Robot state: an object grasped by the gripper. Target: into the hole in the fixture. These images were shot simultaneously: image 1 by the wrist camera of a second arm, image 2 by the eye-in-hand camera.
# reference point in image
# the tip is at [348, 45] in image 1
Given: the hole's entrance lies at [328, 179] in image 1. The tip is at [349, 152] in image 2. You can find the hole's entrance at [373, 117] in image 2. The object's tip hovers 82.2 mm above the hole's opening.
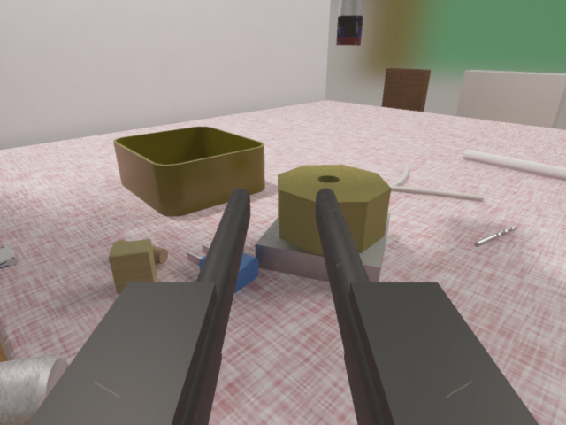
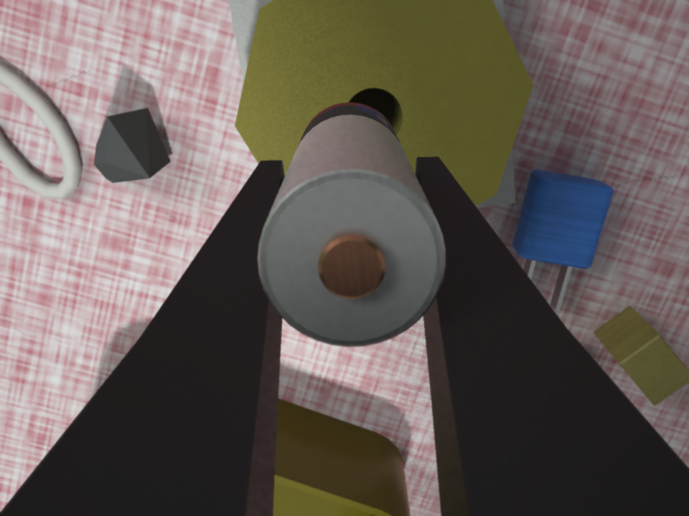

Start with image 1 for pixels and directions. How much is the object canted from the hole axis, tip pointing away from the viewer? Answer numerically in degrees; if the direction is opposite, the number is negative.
0
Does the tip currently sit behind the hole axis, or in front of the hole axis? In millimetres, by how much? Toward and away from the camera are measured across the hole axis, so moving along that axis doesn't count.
Behind, 4.7 mm
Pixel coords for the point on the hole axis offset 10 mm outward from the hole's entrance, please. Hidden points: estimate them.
[329, 165]
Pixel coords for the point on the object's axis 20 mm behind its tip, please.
[351, 6]
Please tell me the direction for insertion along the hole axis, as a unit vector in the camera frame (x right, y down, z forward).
[0.00, 0.91, 0.42]
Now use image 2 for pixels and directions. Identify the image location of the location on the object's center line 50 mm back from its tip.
[351, 263]
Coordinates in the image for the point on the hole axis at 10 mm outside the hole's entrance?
[374, 122]
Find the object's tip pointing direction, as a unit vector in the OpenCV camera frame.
[0.00, -0.31, 0.95]
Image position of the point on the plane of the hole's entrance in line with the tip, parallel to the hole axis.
[348, 99]
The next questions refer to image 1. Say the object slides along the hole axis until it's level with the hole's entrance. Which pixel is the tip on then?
[338, 177]
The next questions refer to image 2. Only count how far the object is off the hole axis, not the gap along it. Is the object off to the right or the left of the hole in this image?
The left
